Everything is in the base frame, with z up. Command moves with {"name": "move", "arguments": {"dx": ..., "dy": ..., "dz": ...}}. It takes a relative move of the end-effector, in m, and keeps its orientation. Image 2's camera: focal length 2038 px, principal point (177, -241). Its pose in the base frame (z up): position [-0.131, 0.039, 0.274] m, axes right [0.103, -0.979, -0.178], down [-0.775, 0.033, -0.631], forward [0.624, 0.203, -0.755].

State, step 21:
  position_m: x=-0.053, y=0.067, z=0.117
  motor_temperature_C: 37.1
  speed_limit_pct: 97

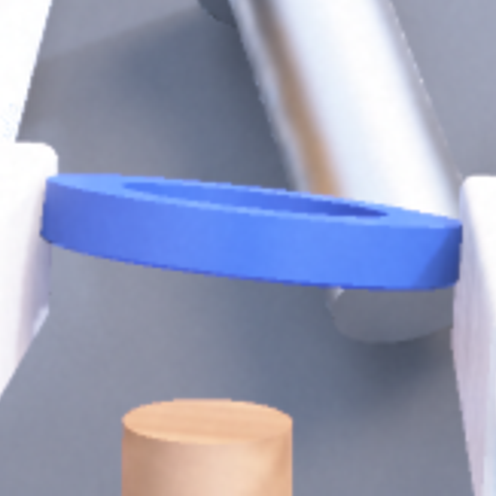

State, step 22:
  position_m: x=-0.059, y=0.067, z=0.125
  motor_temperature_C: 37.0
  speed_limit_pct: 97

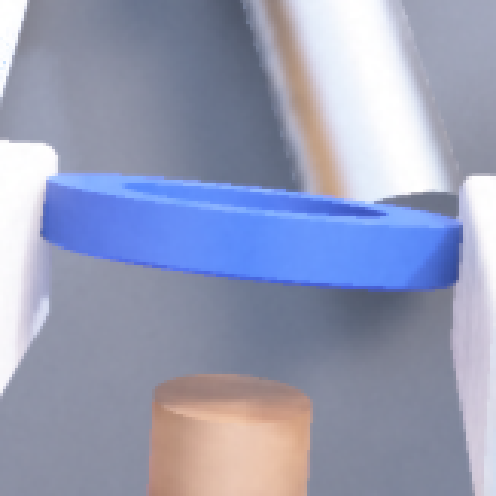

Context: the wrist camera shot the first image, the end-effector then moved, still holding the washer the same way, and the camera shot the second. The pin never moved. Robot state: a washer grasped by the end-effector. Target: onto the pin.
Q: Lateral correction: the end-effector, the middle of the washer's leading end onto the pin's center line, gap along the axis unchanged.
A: {"name": "move", "arguments": {"dx": -0.005, "dy": -0.001, "dz": 0.006}}
